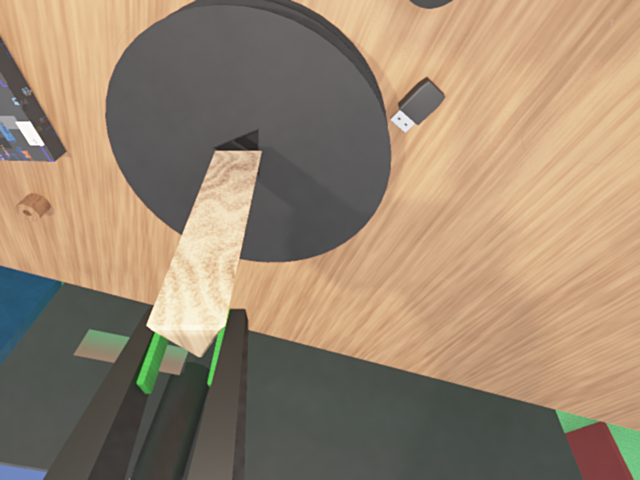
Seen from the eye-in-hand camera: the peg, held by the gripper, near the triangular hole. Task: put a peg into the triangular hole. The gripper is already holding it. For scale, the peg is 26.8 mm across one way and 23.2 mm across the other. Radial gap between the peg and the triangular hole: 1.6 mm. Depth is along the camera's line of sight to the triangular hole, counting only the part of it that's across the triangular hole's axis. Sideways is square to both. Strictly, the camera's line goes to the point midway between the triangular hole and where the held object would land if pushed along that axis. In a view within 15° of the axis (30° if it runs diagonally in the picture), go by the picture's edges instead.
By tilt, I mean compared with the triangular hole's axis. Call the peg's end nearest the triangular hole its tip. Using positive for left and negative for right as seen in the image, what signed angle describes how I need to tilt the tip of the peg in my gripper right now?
-4°
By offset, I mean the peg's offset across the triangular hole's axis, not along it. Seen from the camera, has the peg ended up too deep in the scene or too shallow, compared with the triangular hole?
Too shallow
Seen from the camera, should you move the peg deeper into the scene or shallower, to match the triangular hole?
Deeper
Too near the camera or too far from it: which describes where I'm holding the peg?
Too near the camera.
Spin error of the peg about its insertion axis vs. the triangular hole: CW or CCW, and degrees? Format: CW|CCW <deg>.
CW 24
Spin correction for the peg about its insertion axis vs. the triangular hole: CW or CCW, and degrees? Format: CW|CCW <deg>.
CCW 24
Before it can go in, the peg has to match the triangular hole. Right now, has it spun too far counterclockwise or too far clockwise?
clockwise
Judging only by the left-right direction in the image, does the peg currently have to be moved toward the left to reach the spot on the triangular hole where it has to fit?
Yes
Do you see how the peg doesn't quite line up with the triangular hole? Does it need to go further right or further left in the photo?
It needs to go further left.
